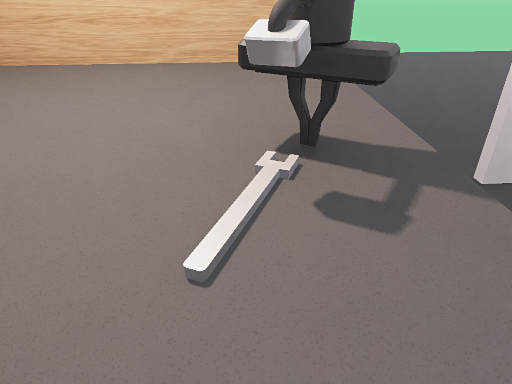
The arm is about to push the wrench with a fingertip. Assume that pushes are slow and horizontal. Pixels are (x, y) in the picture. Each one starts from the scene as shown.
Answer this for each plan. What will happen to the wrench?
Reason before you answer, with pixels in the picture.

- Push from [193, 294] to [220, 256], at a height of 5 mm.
Center of mass: [252, 196]
Looking along the push, its line passes 9 mm right of the center of mass.
The fingertip meets that side 36° from head-on, so it slides along it, and the force ends up near the center of mass.
Answer: It slides along with almost no turn.

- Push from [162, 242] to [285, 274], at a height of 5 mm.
Center of mass: [252, 196]
Looking along the push, its line passes 80 mm right of the center of mass.
Pushing on the right turns it counterclockwise.
Answer: It slides, and turns counterclockwise by about 30° (seen from above).

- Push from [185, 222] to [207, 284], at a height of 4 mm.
Center of mass: [252, 196]
Looking along the push, its line passes 61 mm right of the center of mass.
Pushing on the right turns it counterclockwise.
Answer: It slides, and turns counterclockwise by about 10° (seen from above).
